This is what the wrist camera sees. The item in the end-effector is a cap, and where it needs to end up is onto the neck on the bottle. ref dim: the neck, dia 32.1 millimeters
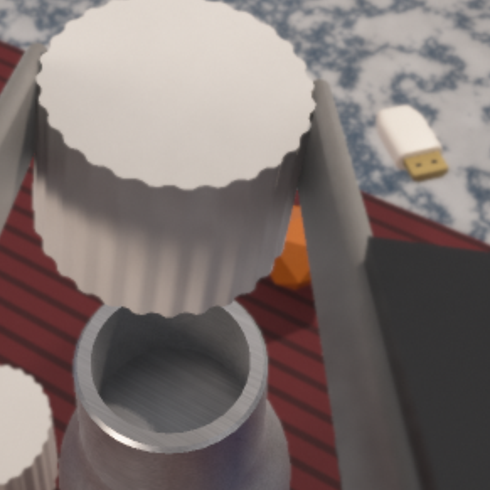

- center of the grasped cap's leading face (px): (160, 206)
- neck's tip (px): (170, 358)
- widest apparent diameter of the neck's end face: 187 px
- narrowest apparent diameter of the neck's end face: 166 px
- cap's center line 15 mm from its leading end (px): (170, 133)
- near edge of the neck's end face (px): (173, 446)
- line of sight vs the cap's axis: 41°
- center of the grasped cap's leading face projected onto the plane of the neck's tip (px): (167, 359)
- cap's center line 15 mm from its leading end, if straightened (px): (158, 132)
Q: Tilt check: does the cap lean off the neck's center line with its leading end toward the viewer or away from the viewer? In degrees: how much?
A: 1° away
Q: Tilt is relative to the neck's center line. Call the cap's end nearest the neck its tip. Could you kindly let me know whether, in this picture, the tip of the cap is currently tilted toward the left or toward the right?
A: The tip is tilted toward the left.
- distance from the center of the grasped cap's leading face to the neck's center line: 0.6 mm
